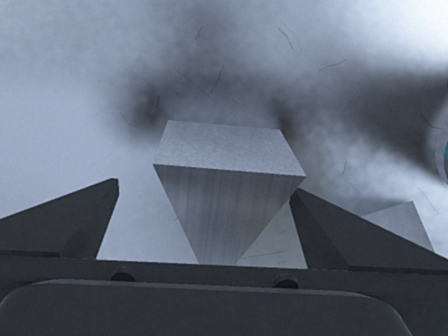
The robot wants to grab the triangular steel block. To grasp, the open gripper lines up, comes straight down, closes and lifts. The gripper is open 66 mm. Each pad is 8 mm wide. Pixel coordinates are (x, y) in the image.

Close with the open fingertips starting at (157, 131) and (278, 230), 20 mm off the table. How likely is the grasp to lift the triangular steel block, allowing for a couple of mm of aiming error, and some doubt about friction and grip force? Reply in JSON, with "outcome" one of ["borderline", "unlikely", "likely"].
{"outcome": "likely"}
